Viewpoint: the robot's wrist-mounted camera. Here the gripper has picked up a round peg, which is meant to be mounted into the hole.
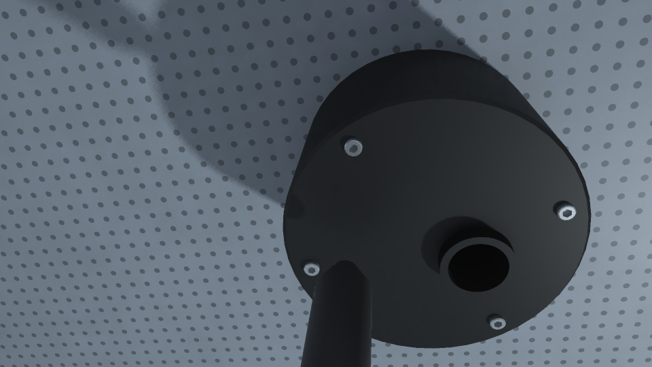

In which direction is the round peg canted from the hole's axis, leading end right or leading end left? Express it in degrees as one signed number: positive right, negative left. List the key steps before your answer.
Leading end at (345, 269)
30 mm back along its center line: (338, 343)
If it were straight, that would be at (338, 343)
The difference has a component of 0.0 px right
At about 3.9 px/mm, that's 0.0 / 3.9 = 0.0 mm
Its tail end leans asin(0.0 / 30) = 0° that way
So: 0

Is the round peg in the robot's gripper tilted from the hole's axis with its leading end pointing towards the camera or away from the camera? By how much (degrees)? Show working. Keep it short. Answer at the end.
Leading end at (345, 269)
30 mm back along its center line: (338, 343)
If it were straight, that would be at (338, 343)
The difference has a component of 0.0 px away from the camera
At about 2.96 px/mm, that's 0.0 / 2.96 = 0.0 mm
Its tail end leans asin(0.0 / 30) = 0° that way
So: 0°

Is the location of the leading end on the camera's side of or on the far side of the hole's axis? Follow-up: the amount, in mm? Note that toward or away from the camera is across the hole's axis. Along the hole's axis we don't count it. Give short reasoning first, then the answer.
Leading end at (345, 269), hole at (478, 268)
Gap along the axis ≈ 10.5 mm
Pushed straight in, it lands at (347, 249)
Its miss has a component of 28.1 px towards the camera
Scale that way ≈ 2.51 px/mm
Offset = 28.1 / 2.51 = 11.2 mm
So: camera's side, 11.2 mm
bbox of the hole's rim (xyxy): [448, 244, 509, 291]
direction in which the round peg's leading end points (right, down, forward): [0.10, -0.46, 0.88]
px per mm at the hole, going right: 3.2
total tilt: 0°
